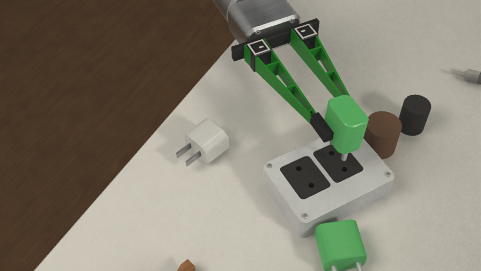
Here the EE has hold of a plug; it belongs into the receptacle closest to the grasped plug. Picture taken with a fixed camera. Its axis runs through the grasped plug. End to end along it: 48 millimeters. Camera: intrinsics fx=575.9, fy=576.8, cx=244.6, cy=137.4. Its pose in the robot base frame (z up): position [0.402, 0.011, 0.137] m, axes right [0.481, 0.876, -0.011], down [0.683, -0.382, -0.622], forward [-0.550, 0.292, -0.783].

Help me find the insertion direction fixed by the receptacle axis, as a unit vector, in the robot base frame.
[0.00, 0.00, -1.00]
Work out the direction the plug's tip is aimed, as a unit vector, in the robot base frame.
[0.03, -0.09, -1.00]
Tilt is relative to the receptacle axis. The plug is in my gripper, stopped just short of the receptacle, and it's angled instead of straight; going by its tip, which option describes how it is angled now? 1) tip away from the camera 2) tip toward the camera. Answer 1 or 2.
2
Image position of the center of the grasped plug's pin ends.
(337, 151)
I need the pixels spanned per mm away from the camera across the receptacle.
1.0
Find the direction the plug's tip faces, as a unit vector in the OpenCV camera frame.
[-0.06, 0.67, 0.74]
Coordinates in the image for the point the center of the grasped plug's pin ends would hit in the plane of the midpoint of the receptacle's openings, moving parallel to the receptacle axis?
(335, 158)
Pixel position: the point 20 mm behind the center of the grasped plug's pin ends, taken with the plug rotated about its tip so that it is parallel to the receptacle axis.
(340, 135)
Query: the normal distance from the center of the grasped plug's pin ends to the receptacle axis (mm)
2.8
